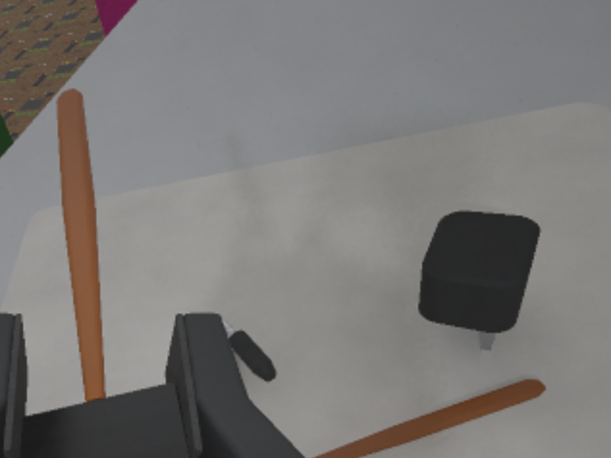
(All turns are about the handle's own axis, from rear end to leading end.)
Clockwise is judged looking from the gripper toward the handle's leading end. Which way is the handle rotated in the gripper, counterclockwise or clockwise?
counterclockwise
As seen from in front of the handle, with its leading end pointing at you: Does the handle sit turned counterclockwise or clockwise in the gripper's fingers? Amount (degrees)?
19° clockwise
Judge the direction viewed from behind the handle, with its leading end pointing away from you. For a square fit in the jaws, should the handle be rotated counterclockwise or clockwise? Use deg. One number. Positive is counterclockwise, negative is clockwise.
-19
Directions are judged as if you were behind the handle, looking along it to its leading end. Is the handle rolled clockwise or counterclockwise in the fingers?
counterclockwise
